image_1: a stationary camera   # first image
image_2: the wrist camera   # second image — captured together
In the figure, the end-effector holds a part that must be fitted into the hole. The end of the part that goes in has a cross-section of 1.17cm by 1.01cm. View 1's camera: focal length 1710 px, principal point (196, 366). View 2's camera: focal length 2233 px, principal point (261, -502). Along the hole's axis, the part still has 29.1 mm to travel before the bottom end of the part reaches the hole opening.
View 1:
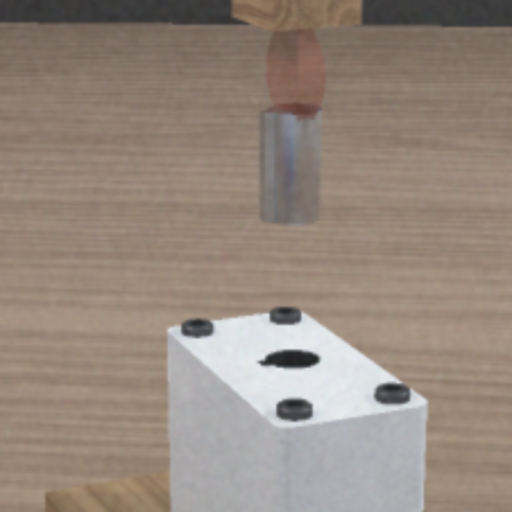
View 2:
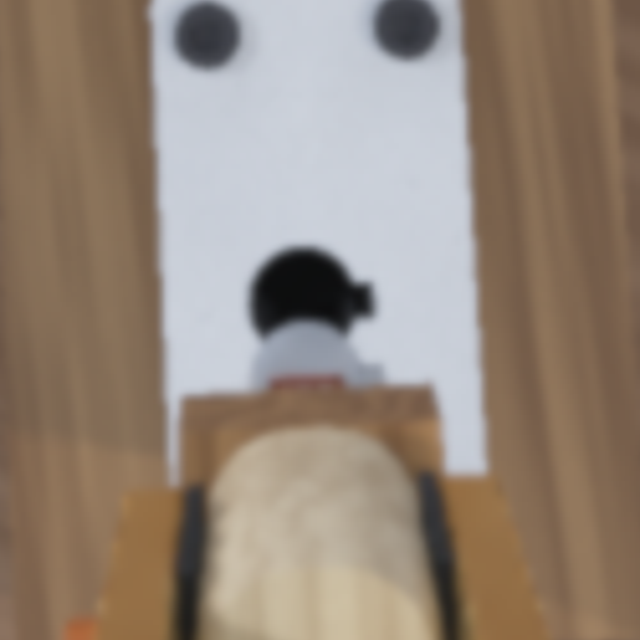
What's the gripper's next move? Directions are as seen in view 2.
It's lined up and straight, so guide it straight in.
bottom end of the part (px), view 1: (294, 218)
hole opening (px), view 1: (292, 359)
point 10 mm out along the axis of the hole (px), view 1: (293, 311)
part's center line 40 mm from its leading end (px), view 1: (295, 10)
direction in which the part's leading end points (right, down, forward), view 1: [0.01, 0.94, 0.35]
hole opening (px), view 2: (303, 302)
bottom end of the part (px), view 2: (306, 381)
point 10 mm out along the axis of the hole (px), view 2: (304, 327)
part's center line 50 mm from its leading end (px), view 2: (316, 590)
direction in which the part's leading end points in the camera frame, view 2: [0.01, 0.12, 0.99]
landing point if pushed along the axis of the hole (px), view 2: (303, 302)
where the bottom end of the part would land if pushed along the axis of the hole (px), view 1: (292, 359)
